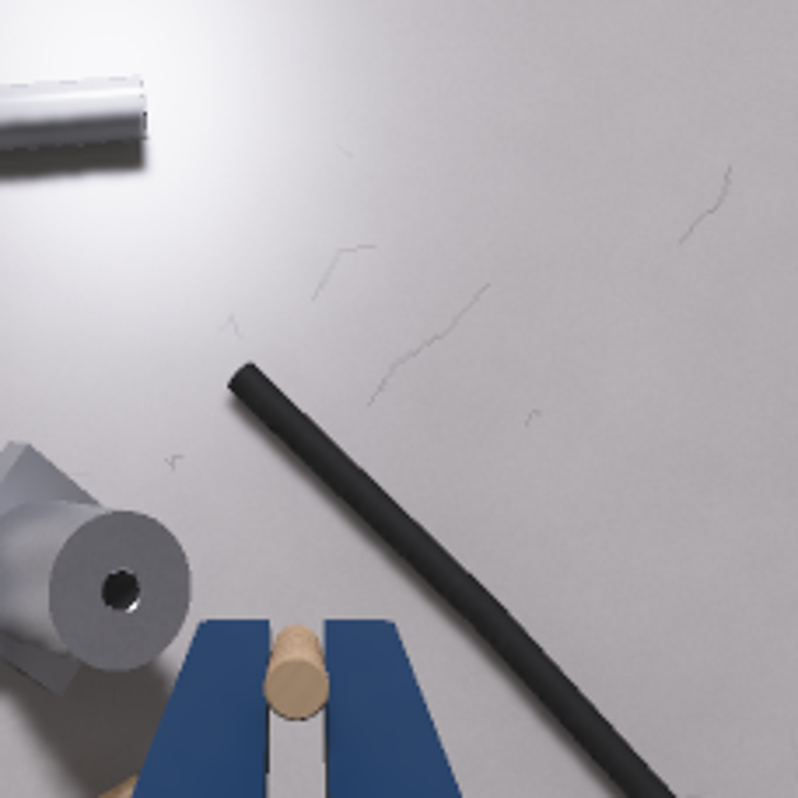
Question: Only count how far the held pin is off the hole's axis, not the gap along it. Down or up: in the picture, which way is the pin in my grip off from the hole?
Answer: down
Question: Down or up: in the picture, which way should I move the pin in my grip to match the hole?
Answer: up
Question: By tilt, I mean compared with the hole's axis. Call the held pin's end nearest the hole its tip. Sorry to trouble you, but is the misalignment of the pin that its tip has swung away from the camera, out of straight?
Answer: Yes
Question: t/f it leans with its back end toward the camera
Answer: true
